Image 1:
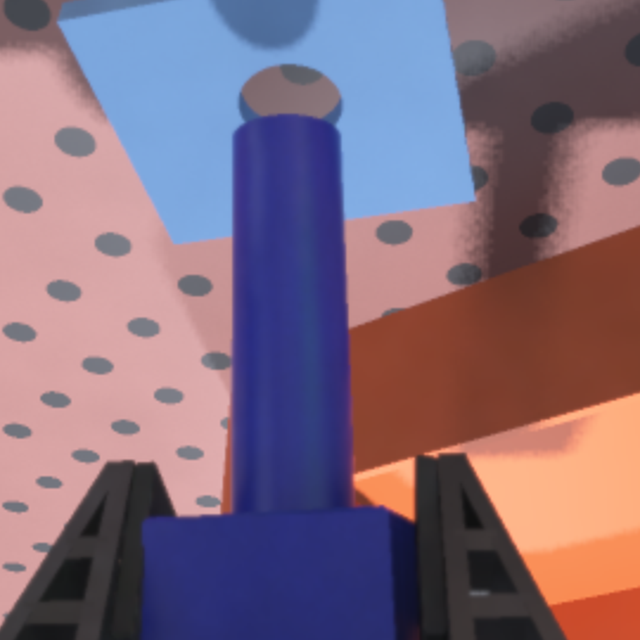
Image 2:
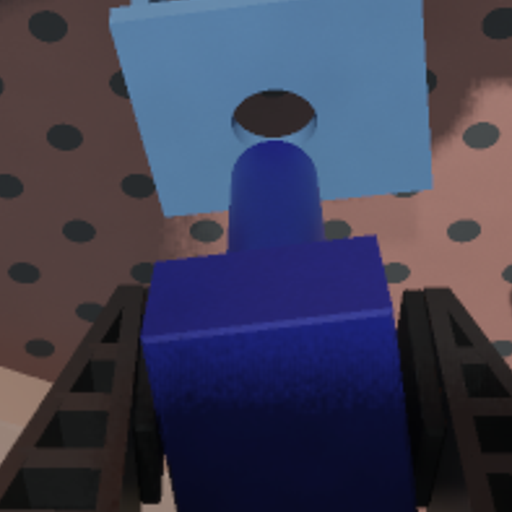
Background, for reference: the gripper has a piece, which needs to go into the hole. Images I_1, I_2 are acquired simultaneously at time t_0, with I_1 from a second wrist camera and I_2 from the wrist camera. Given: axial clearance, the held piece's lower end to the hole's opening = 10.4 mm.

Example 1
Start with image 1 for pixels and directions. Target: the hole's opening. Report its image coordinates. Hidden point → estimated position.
(290, 105)
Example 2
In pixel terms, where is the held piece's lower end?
(286, 139)
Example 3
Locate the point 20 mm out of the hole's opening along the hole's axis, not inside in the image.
(285, 211)
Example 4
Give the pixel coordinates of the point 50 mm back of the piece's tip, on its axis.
(294, 540)
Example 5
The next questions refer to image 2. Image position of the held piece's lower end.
(274, 180)
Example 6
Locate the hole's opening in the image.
(274, 122)
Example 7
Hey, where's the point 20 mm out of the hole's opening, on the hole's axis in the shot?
(277, 209)
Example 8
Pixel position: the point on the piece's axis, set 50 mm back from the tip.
(280, 352)
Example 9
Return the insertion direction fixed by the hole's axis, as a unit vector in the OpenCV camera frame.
[0.02, -0.63, 0.78]
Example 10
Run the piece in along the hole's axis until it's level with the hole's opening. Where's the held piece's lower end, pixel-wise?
(272, 137)
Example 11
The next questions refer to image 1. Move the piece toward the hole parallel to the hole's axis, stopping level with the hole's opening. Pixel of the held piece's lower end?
(289, 86)
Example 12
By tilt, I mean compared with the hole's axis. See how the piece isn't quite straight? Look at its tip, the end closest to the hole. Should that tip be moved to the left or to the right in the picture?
Right
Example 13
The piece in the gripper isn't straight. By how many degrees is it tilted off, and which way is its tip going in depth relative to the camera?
21°, tip toward the camera
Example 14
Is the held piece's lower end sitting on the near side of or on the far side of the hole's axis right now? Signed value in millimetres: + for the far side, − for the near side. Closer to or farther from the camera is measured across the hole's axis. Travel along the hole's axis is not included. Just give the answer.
-3.3
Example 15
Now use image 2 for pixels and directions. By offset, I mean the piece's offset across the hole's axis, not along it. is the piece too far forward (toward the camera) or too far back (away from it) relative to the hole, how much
too far back, 3.3 mm
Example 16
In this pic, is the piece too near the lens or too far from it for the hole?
Too far
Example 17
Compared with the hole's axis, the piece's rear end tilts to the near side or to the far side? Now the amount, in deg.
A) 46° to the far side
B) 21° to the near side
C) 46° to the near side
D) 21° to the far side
B
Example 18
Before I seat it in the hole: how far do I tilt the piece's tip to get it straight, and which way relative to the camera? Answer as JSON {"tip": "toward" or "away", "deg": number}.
{"tip": "toward", "deg": 21}
